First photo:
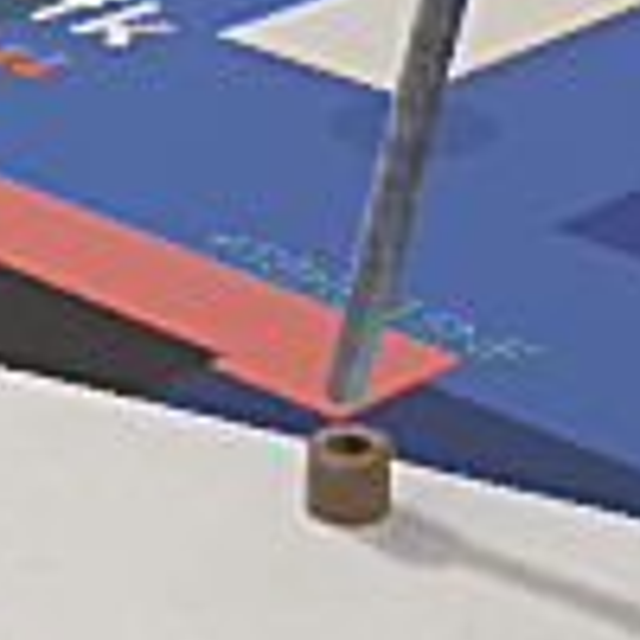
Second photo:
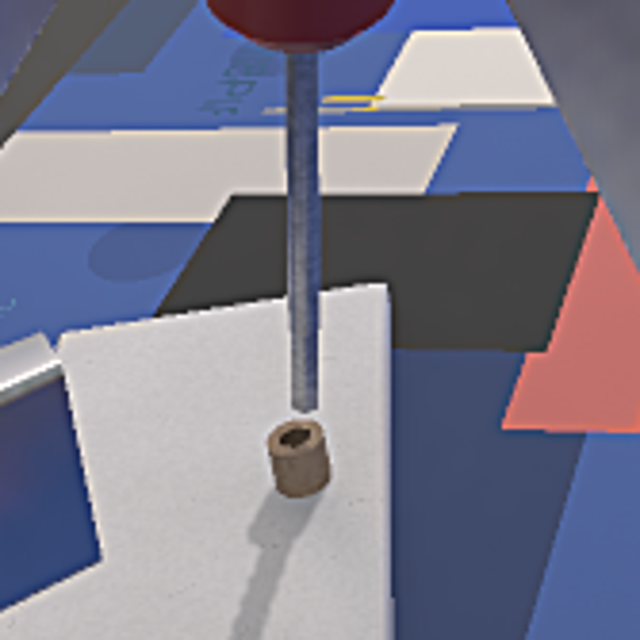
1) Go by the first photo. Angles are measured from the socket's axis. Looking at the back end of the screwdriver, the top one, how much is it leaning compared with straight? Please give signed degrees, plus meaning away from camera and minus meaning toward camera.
+6.5°
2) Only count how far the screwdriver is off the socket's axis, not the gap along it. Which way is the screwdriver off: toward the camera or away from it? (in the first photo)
Away from the camera, 2 mm.
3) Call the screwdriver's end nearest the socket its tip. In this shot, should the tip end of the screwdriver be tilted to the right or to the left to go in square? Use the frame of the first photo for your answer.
It should be tilted to the right.
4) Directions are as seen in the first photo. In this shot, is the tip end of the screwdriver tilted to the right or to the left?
It's tilted to the left.
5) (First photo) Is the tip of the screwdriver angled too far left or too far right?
Too far left
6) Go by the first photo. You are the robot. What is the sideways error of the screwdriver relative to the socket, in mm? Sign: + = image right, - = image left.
-1 mm
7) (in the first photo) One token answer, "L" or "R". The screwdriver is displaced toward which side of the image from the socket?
L
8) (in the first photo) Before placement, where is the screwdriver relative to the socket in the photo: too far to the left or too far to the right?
It's too far to the left.
